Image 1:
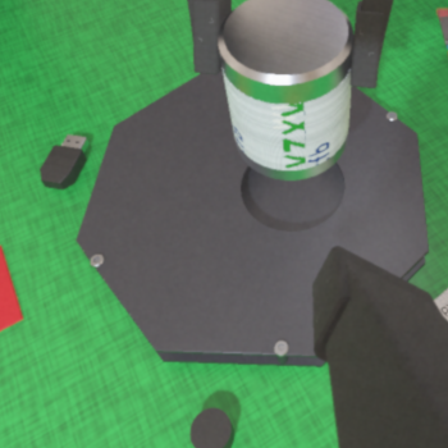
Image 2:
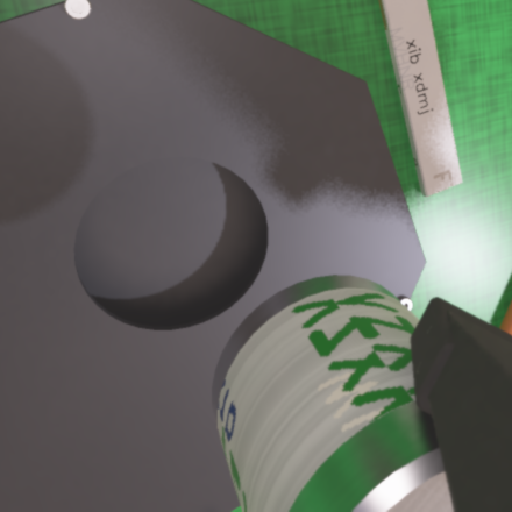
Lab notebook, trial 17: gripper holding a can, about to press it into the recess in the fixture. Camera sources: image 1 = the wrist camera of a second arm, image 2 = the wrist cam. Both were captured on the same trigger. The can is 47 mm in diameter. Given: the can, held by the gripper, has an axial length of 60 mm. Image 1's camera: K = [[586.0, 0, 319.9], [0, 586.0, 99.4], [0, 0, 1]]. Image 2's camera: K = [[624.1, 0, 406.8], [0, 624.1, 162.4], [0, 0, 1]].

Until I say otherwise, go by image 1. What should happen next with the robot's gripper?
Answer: Shift the can 22 mm away from the camera. Then push it straight in.
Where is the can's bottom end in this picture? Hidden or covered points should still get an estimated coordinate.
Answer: x=291, y=135
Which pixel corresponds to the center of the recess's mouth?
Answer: x=292, y=184
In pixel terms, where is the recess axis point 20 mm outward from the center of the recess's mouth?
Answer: x=291, y=163
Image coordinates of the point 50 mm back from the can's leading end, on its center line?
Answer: x=287, y=50
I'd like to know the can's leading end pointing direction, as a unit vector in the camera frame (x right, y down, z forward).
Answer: [0.00, 0.65, 0.76]
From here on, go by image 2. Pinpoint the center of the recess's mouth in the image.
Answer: x=177, y=246
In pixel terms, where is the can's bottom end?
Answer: x=318, y=369
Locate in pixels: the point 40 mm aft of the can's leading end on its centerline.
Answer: x=394, y=494
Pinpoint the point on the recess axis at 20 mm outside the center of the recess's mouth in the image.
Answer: x=187, y=271
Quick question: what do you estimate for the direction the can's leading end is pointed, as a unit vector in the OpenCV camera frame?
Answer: [-0.45, -0.24, 0.86]
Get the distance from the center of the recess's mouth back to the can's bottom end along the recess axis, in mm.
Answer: 71 mm
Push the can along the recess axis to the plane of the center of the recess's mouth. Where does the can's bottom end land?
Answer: x=246, y=253
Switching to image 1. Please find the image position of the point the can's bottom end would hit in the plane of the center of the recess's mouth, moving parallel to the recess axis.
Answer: x=296, y=220
